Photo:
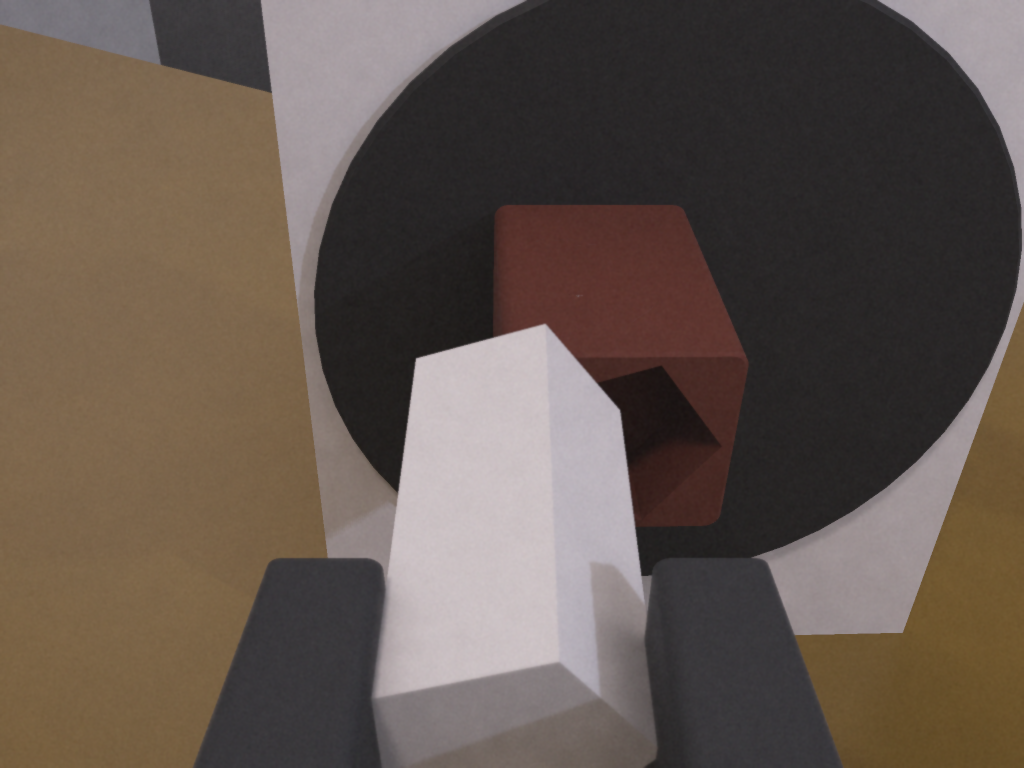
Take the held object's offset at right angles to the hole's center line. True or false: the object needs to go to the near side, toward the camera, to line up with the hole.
False

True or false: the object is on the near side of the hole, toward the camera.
True

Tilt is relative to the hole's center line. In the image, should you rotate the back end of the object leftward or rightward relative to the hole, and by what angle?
Rightward, 3°

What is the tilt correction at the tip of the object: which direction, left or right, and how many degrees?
Left, 3°

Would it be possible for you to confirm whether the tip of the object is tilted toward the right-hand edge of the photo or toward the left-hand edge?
It is tilted toward the right-hand edge.

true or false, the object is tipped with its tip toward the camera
true

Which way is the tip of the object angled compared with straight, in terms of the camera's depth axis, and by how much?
Toward the camera, 3°

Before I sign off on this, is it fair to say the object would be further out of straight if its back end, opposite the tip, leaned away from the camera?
Yes

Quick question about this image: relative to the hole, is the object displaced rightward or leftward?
It's displaced leftward.
